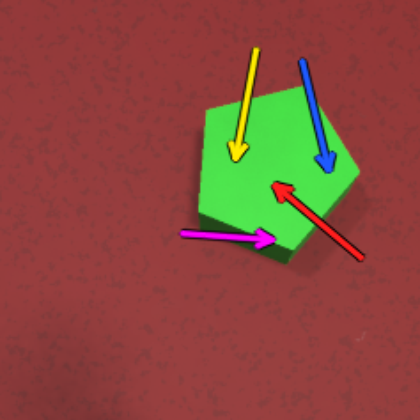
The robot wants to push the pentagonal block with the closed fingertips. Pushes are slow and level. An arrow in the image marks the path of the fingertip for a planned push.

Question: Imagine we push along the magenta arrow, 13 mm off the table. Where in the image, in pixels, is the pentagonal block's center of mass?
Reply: (270, 177)

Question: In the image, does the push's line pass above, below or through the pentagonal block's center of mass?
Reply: Below it

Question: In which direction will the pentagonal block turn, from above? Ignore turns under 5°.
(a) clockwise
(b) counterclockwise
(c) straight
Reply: b
